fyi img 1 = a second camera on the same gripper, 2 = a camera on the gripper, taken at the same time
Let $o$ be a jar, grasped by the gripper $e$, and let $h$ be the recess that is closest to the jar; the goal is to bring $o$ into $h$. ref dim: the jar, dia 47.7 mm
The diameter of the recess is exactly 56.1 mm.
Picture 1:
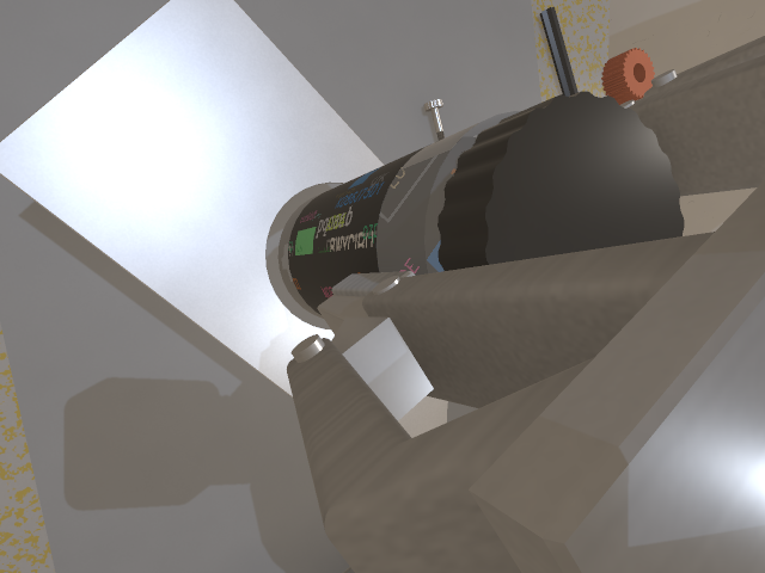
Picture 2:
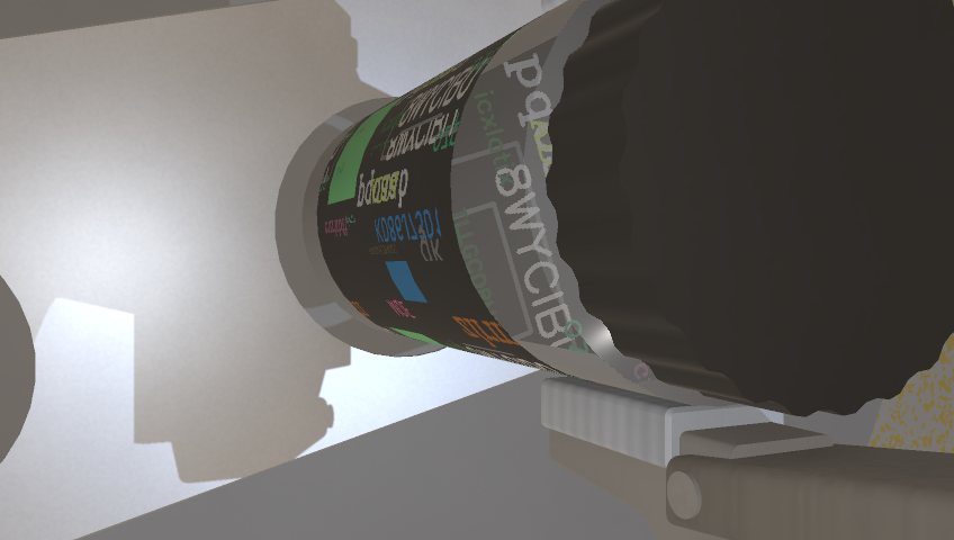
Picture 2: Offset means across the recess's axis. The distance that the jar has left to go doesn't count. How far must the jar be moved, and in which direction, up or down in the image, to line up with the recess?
0.8 mm down
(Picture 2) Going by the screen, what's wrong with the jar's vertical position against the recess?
It's high
